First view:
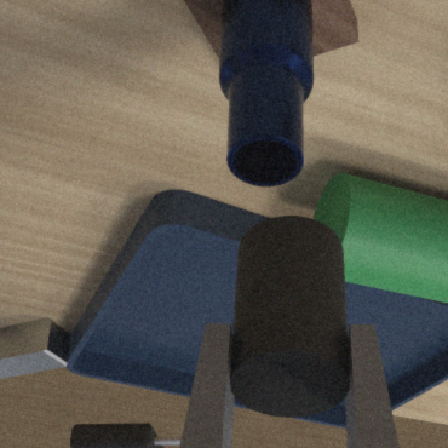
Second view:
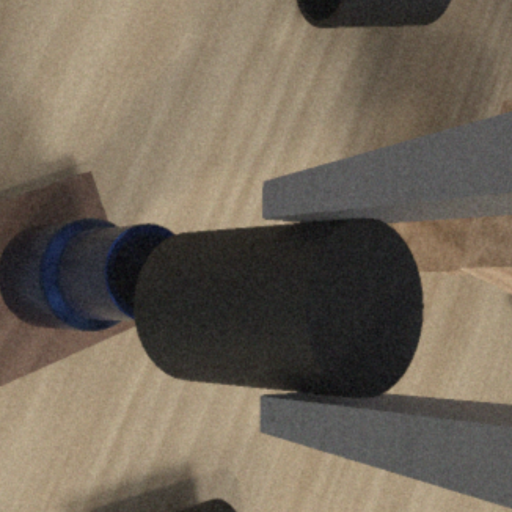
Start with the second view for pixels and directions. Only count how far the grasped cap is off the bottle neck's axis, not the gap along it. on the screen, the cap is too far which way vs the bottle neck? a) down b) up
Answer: a
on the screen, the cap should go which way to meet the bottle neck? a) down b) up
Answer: b
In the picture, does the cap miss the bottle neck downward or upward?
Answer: It misses downward in the picture.
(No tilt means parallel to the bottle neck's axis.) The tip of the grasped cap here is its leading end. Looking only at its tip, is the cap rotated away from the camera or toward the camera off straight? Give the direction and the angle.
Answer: Toward the camera, 10°
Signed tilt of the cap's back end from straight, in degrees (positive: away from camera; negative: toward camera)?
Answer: +10°
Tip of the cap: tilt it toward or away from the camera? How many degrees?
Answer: Away, 10°
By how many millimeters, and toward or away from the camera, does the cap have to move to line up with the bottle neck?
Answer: 3.4 mm away from the camera.
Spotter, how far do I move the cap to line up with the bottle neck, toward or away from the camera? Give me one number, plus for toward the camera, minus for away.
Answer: -3.4 mm
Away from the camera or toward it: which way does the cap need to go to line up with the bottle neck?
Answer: away
